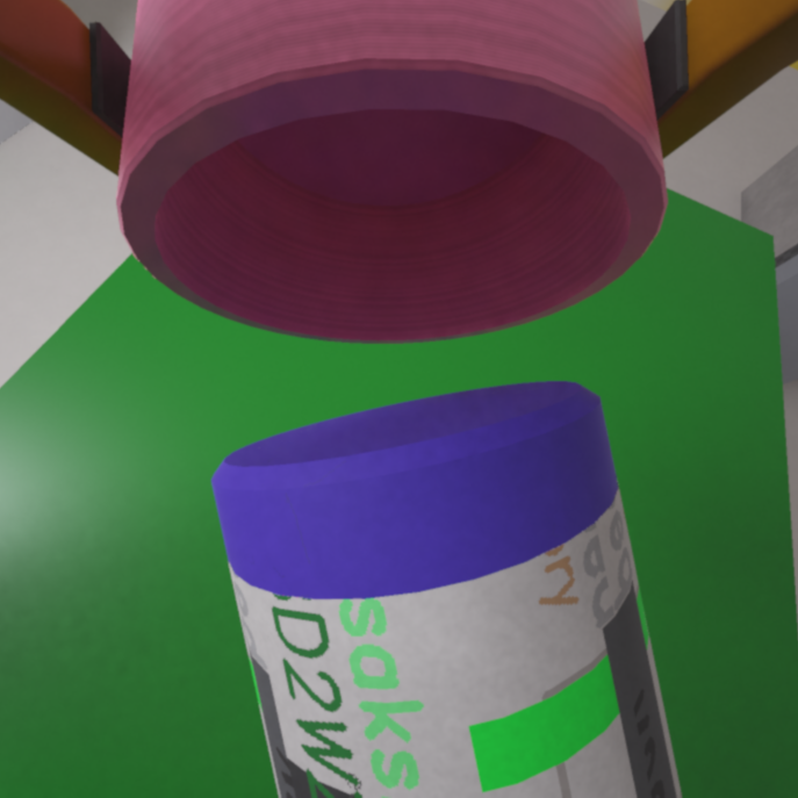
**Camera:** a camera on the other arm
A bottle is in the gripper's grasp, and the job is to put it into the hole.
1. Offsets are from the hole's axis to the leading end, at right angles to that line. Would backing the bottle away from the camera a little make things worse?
Yes
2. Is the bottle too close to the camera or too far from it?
Too far
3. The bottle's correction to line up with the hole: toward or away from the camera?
Toward
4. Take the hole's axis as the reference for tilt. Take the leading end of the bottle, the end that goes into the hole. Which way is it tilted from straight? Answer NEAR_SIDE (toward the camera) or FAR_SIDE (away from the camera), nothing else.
NEAR_SIDE
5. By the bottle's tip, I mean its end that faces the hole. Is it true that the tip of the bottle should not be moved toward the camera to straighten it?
Yes
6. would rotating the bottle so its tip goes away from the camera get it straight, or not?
yes
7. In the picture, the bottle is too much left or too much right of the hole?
Too much right
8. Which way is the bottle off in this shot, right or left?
It's off to the right.
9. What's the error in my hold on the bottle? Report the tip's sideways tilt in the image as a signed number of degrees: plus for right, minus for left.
-10°
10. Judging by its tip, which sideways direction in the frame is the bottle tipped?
Left
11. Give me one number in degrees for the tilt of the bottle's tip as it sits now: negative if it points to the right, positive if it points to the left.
+10°
